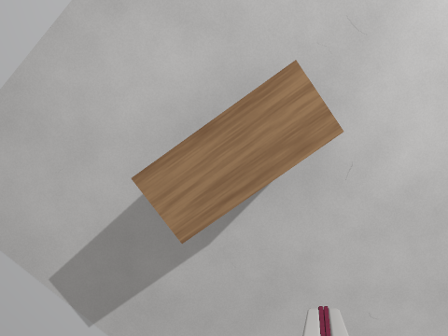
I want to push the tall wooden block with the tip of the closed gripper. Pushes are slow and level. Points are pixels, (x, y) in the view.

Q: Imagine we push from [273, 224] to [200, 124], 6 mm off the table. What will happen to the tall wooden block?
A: It slides, and turns clockwise by about 50° (seen from above).

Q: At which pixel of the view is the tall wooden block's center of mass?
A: [247, 147]

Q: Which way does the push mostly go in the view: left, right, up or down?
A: up
